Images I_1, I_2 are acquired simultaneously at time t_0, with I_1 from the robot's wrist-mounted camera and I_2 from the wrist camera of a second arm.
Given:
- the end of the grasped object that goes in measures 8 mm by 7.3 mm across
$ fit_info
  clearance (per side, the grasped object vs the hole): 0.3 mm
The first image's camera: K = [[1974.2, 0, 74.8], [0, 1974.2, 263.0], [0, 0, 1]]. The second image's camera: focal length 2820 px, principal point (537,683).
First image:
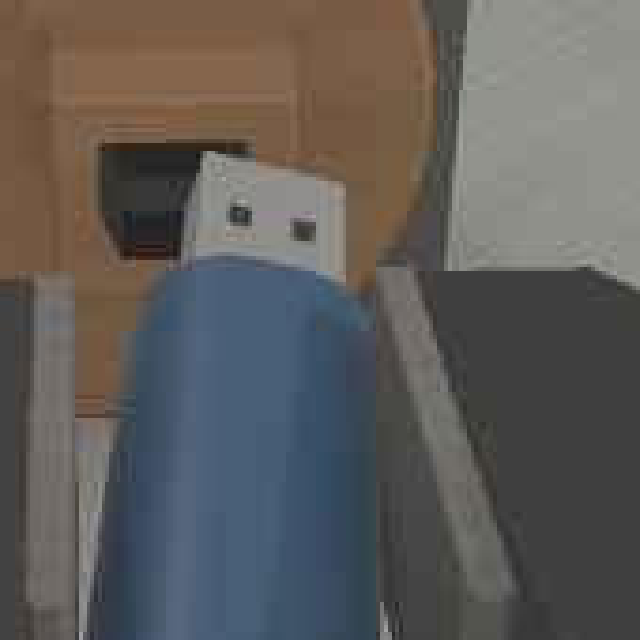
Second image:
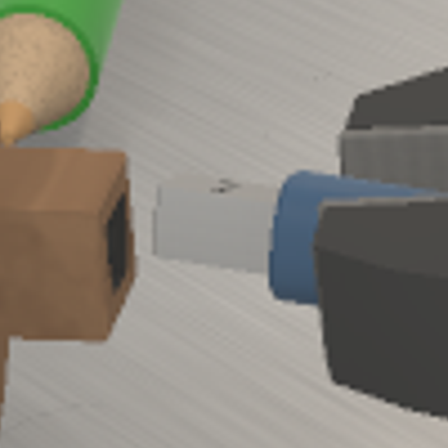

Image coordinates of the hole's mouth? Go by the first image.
(172,202)
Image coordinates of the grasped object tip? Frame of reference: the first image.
(257,216)
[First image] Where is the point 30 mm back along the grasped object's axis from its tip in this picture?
(233,600)
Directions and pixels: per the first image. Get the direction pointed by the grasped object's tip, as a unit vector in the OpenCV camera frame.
[0.11, -0.59, 0.80]
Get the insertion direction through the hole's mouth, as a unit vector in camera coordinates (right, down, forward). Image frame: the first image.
[0.02, -0.52, 0.86]
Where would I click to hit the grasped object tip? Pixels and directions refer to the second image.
(164,214)
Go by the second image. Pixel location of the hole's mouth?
(118,245)
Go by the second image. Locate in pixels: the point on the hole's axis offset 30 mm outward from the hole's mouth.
(425,256)
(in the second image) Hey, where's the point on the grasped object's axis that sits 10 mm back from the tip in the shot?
(264,230)
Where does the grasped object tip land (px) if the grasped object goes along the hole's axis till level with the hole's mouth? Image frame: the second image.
(126,213)
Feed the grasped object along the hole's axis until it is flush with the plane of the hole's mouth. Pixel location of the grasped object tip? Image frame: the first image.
(253,184)
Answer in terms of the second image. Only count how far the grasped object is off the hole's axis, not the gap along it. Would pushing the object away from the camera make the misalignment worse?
Yes
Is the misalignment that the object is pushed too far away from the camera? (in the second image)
Yes
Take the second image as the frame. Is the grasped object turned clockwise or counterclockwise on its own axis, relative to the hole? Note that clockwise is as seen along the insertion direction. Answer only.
clockwise
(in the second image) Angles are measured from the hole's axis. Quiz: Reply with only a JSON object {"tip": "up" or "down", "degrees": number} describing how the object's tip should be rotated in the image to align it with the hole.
{"tip": "down", "degrees": 7}
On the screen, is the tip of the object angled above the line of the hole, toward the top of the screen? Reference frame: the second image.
Yes
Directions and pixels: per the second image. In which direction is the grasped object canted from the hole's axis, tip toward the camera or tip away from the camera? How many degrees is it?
away, 2°
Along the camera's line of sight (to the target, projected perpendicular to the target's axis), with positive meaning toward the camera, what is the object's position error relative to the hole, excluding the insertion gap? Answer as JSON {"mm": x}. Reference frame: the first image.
{"mm": 1}
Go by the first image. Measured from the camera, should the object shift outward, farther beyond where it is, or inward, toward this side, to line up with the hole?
Outward
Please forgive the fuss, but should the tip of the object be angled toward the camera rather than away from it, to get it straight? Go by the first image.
No
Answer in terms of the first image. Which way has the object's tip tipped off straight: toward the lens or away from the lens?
Toward the lens, by 5°.
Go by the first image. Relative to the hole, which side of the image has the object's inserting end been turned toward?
Right
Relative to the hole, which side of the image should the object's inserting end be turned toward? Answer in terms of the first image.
Left
